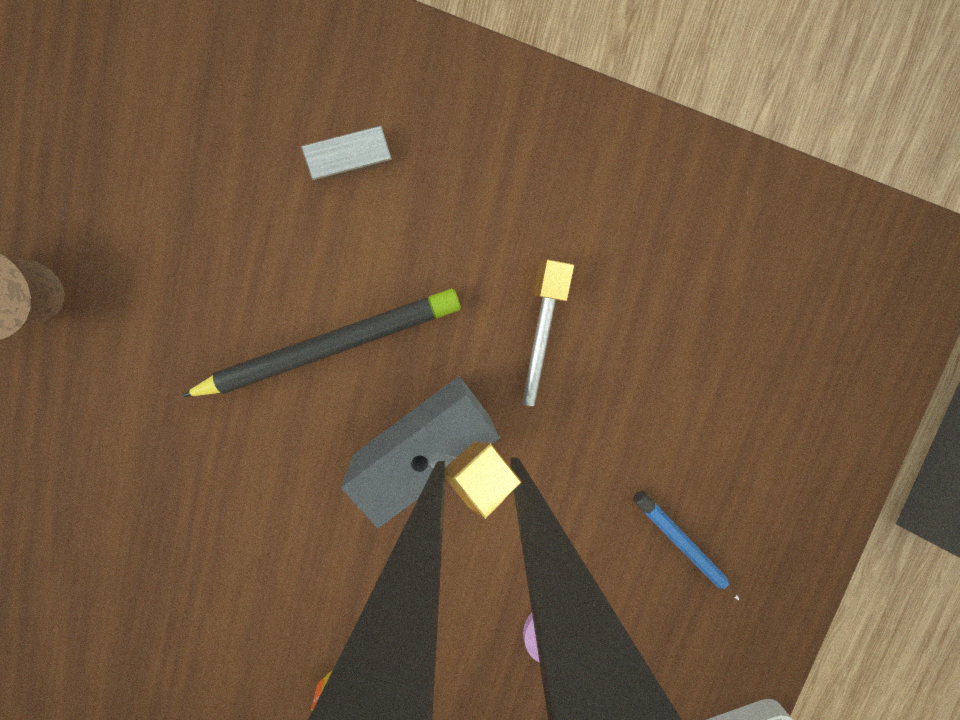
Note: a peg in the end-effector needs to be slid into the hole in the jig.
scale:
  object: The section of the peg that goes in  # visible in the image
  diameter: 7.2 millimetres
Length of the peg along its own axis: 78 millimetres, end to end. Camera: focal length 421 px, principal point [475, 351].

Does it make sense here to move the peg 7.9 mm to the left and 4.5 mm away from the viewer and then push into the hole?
Not yet. Tilt the peg's back end 9 degrees to the left and 20 degrees away from the viewer, pivoting on its tip. Then make that move, and guide it straight in.
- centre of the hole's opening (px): [419, 463]
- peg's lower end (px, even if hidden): [437, 460]
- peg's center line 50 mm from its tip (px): [463, 471]
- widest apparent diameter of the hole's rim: 18 px
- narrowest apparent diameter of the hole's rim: 16 px
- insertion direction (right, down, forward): [-0.13, -0.18, 0.98]
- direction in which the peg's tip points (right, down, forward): [-0.27, 0.17, 0.95]
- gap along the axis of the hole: 7.5 mm
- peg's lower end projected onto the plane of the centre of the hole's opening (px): [436, 453]
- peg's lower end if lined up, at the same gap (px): [419, 471]
